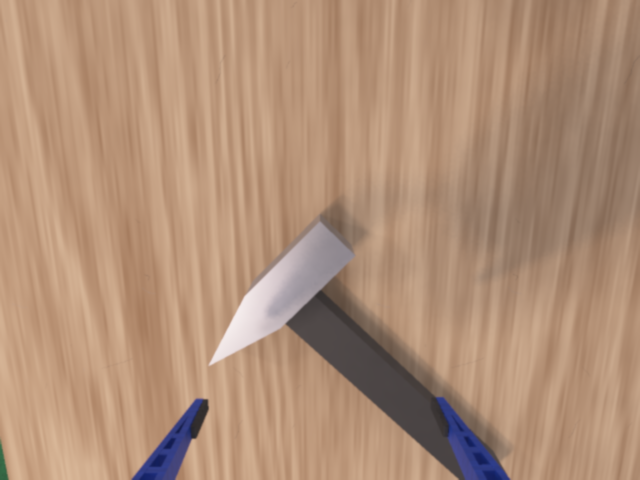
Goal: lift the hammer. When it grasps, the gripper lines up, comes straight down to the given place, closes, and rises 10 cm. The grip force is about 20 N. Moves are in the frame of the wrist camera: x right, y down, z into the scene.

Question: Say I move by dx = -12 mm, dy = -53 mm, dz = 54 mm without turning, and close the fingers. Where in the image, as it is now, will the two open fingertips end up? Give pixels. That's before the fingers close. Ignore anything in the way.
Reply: (214, 272) and (383, 272)

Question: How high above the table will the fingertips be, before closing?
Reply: 16 mm

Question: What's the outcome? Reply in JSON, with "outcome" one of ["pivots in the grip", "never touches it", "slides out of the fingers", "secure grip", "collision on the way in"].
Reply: {"outcome": "pivots in the grip"}
